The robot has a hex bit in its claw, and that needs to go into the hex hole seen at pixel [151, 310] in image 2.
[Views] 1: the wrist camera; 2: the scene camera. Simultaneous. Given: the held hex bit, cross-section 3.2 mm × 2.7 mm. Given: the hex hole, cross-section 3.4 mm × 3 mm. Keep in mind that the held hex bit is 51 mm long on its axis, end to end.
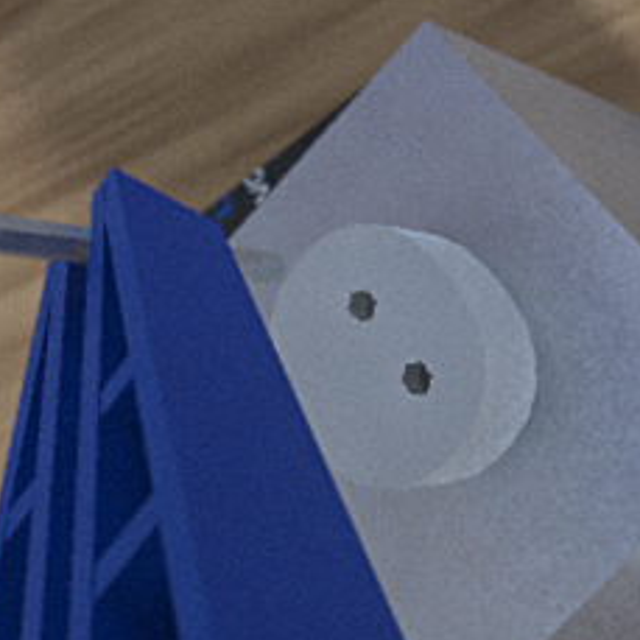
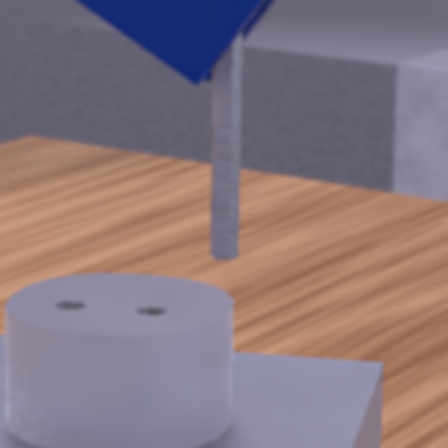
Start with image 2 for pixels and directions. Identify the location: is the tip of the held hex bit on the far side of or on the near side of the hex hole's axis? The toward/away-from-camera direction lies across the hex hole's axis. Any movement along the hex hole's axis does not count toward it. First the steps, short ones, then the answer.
Image 2: tip at (224, 257), hex hole at (151, 310)
Image 1: tip at (274, 268), hex hole at (361, 305)
Let g be the gap along the axis, d the offset away from image 2's camera, and s the offset to the right in image 2
s ≈ 7.8 mm
In image 2 it looks 5.8 mm out along the axis: 0.96 g + 0.29 d - 0.01 s = 5.8
In image 1 it looks -2.9 mm across the axis (down is positive): 0.84 d - 0.54 s = -2.9
Solving: g = 5.7 mm, d = 1.6 mm
=> Far side
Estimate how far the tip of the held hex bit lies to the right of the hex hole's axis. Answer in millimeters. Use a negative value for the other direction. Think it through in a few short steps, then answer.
Tip at (224, 257), hex hole at (151, 310)
Gap along the axis ≈ 5.6 mm
Pushed straight in, it lands at (223, 306)
Its miss has a component of 72.0 px right
Scale that way ≈ 9.21 px/mm
Offset = 72.0 / 9.21 = 7.8 mm
=> 7.8
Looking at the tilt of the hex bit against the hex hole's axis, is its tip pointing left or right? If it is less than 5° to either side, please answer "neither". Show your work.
Tip at (224, 257)
20 mm back along its center line: (227, 76)
If it were straight, that would be at (227, 76)
The difference has a component of 0.0 px right
At about 9.4 px/mm, that's 0.0 / 9.4 = 0.0 mm
Its tail end leans asin(0.0 / 20) = 0° that way
=> neither
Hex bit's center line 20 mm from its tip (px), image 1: (166, 255)
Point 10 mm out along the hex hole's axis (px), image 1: (314, 301)
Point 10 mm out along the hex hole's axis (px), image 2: (152, 221)
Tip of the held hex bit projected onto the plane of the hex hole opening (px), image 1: (301, 271)
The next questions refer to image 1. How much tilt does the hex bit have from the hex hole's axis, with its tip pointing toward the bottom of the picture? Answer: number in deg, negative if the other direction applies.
0
